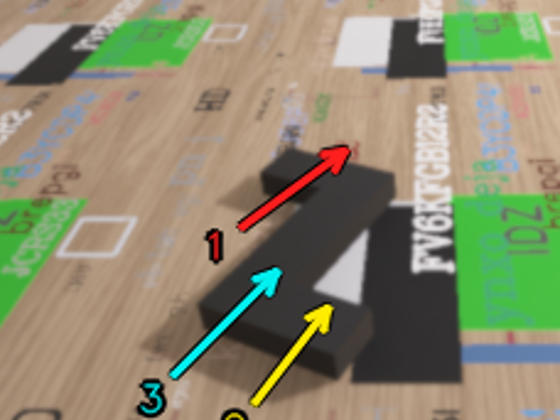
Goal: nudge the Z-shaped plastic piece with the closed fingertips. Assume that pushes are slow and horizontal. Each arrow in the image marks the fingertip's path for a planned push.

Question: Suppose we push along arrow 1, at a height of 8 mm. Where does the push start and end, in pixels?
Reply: From (242, 226) to (344, 151)

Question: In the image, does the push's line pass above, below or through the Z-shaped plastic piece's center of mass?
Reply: Above it

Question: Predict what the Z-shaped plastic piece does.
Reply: It slides, and turns clockwise by about 20° (seen from above).
